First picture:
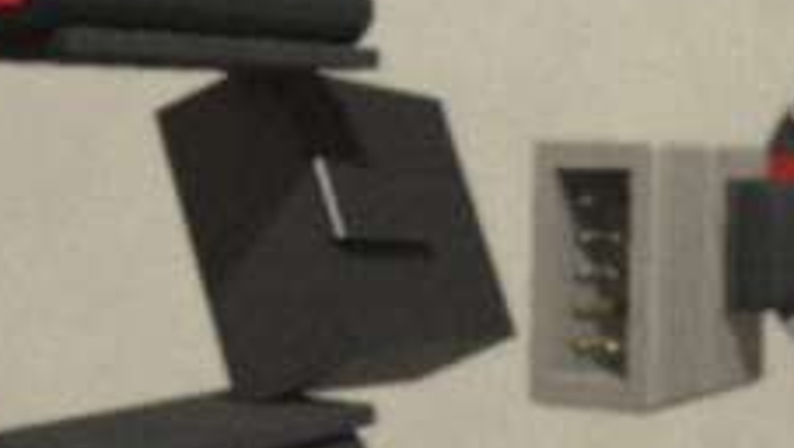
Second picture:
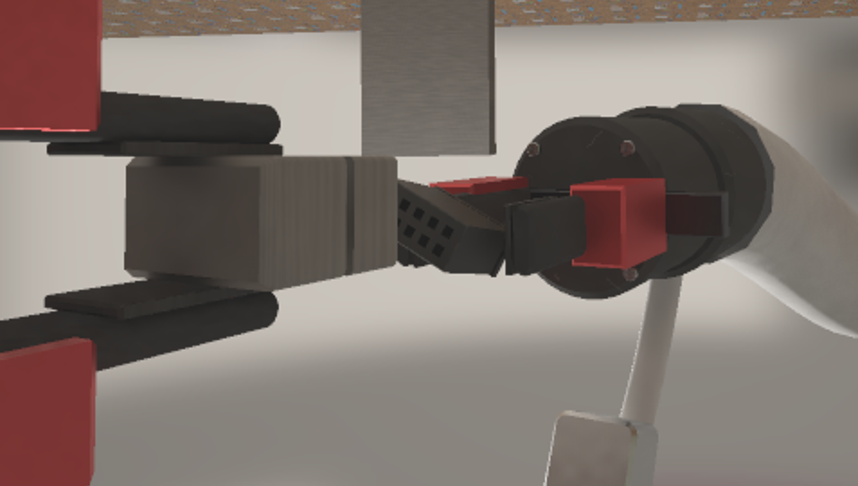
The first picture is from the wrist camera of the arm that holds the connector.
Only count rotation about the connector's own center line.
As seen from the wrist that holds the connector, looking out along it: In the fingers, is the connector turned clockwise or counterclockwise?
Counterclockwise

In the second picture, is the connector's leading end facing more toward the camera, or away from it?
Toward

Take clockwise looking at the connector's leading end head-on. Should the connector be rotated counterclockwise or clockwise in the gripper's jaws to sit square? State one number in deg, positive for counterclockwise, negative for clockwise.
24

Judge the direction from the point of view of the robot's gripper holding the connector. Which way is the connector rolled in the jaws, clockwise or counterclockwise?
Counterclockwise
